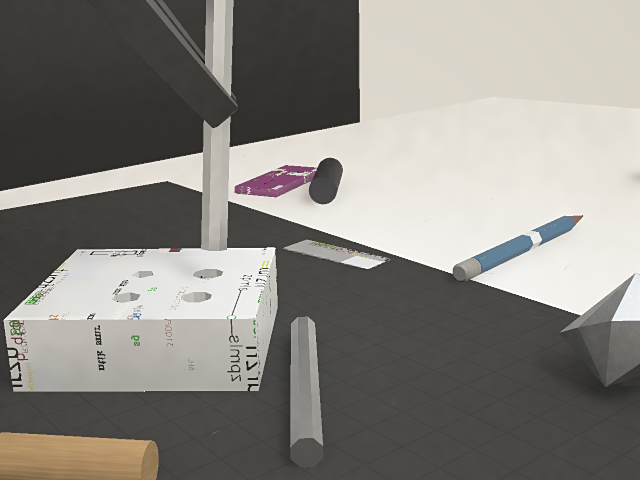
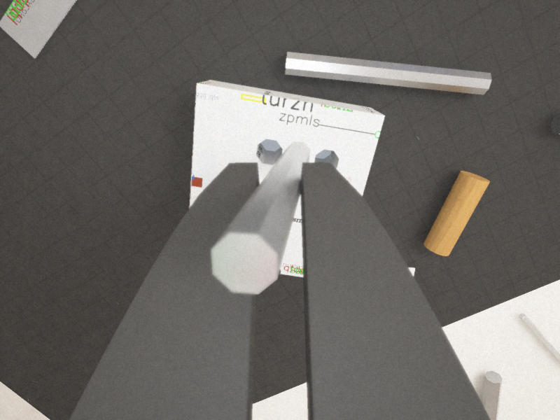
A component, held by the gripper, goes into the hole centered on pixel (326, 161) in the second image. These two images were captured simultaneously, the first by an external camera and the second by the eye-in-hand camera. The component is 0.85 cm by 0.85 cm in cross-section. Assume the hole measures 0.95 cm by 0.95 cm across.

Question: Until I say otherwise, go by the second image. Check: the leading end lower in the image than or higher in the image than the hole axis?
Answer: Higher
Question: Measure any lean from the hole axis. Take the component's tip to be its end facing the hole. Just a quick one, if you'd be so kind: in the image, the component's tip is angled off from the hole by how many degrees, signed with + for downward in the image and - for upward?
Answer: +5°
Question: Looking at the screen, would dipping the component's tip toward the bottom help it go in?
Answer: No
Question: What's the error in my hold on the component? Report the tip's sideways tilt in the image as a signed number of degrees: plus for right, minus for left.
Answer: 6°
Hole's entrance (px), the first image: (196, 297)
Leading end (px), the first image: (214, 248)
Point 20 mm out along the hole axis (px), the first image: (192, 237)
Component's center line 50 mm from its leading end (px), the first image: (217, 96)
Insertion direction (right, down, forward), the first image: [0.02, 0.96, 0.29]
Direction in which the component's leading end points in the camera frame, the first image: [-0.05, 0.98, 0.17]
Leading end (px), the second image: (298, 153)
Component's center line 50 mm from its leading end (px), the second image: (279, 192)
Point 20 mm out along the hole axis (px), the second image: (332, 177)
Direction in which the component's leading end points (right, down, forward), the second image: [0.13, -0.33, 0.94]
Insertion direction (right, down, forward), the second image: [0.03, -0.40, 0.91]
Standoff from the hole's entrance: 12.4 mm
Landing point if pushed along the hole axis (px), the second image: (297, 145)
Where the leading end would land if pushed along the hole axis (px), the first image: (216, 283)
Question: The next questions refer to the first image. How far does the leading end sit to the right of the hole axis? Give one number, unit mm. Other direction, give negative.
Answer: 6.6
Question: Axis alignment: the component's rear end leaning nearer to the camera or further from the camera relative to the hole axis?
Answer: Further
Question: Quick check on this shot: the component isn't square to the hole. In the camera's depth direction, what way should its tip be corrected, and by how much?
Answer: Away from the camera, 6°
